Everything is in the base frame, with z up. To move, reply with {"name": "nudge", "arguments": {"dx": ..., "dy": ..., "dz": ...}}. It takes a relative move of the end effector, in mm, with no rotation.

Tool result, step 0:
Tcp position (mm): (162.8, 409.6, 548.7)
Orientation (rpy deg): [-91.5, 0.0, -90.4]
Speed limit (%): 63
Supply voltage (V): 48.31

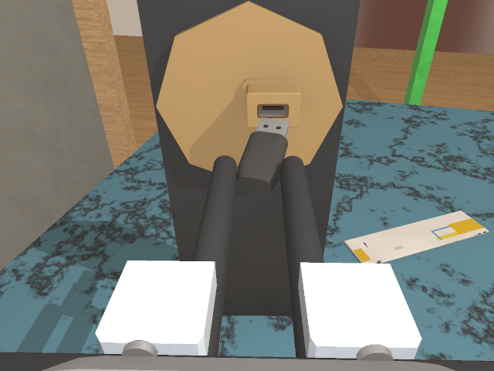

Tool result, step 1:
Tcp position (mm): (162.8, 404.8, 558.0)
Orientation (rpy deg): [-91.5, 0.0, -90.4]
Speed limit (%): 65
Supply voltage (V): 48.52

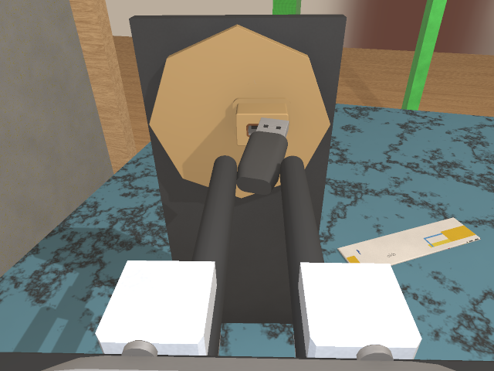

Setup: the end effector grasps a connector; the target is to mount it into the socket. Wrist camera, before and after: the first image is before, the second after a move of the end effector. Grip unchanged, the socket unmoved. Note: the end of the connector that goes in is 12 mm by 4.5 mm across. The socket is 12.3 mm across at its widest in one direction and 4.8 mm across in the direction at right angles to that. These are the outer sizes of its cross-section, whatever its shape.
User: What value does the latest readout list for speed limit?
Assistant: 65%
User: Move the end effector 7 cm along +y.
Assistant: {"name": "nudge", "arguments": {"dx": 0.0, "dy": 70.0, "dz": 0.0}}
